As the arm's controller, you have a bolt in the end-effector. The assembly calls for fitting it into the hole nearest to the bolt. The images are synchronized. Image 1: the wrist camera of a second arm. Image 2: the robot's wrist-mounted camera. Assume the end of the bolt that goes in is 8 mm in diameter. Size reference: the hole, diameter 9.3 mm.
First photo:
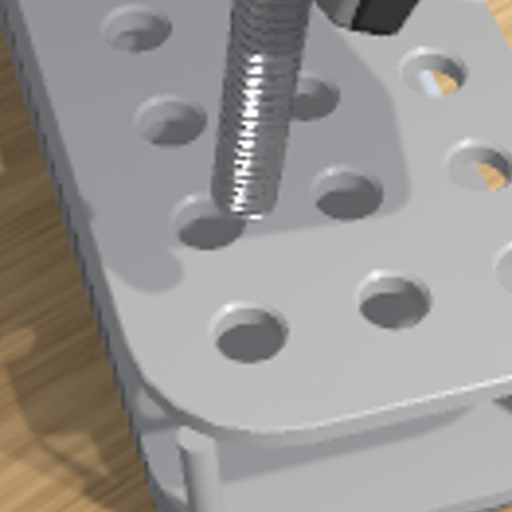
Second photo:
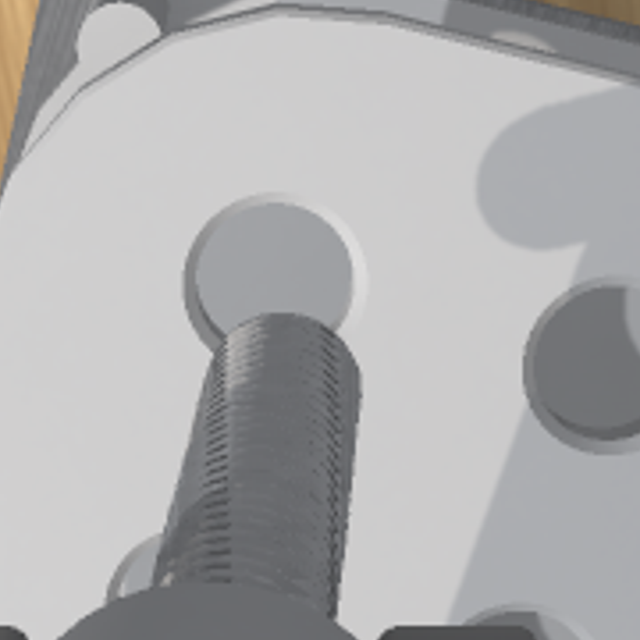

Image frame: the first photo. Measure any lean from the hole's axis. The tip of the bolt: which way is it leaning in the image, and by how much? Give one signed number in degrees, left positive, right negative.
9°

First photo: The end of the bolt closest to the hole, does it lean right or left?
It leans left.
